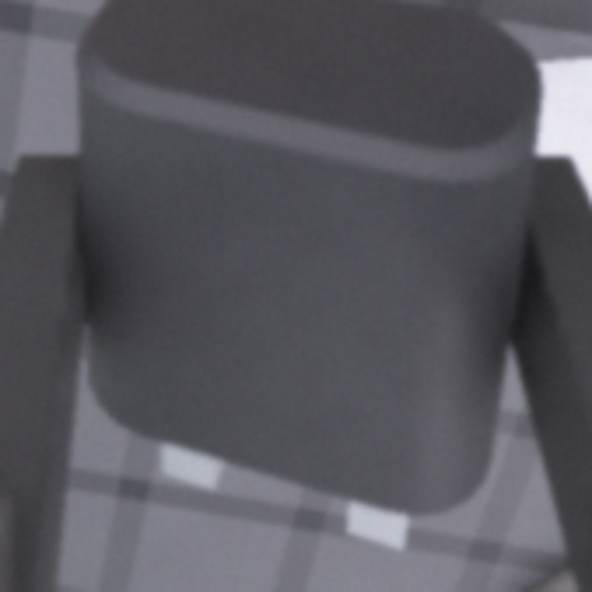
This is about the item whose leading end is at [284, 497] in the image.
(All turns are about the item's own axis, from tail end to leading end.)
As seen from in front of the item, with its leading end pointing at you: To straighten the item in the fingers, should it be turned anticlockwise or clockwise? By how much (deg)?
clockwise, 18°
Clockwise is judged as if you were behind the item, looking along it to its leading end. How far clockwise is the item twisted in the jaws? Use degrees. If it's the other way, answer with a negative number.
18
